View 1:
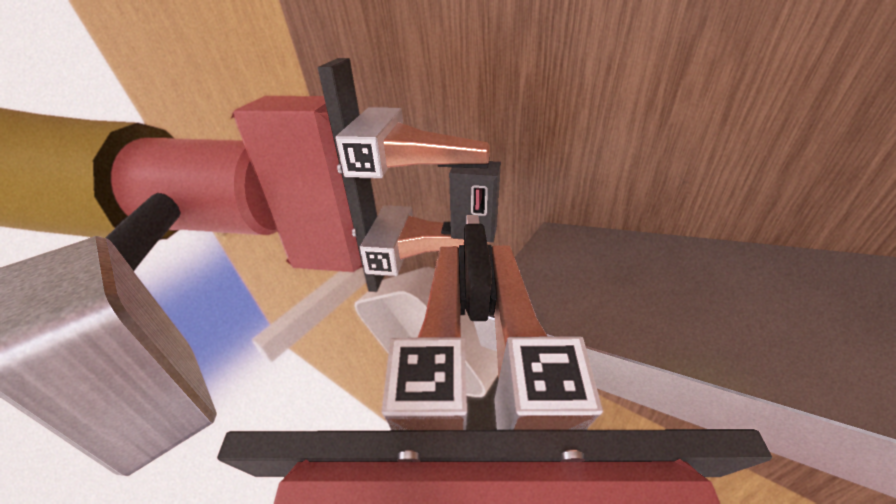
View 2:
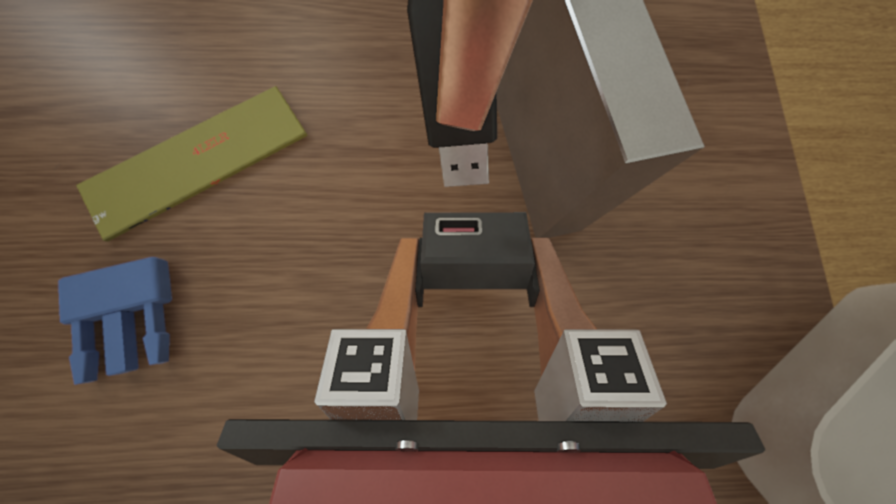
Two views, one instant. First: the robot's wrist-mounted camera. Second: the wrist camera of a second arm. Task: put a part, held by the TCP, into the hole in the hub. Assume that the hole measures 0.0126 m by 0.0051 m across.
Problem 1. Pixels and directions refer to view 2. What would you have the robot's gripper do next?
Swing the part's rear end 6° to the right and 11° toward the viewer, pivoting on its tip. Move the part 2.0 mm to the left. Then guide it straight in.
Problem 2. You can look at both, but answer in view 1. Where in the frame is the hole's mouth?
[479, 200]
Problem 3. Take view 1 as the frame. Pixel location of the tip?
[471, 228]
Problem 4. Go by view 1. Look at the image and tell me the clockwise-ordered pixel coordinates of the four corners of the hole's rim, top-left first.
[473, 187], [485, 188], [484, 213], [473, 213]
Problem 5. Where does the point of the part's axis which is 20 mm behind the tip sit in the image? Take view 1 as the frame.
[474, 255]
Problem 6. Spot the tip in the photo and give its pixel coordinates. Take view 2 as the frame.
[466, 181]
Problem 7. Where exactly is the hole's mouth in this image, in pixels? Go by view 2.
[458, 226]
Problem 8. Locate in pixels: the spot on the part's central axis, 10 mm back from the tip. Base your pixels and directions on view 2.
[463, 147]
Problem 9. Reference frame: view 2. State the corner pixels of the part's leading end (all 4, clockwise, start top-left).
[445, 178], [488, 175], [488, 184], [444, 187]
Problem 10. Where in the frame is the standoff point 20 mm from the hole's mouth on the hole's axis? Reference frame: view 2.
[459, 178]
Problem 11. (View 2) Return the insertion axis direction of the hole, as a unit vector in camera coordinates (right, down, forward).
[0.01, 0.59, 0.81]
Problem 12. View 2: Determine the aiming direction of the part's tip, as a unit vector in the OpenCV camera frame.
[0.11, 0.74, 0.66]
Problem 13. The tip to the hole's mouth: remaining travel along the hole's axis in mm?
19.0 mm
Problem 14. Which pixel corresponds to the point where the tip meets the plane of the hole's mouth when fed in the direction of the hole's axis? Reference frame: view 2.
[464, 226]
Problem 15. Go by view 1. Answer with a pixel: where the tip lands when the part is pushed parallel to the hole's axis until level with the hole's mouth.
[478, 204]
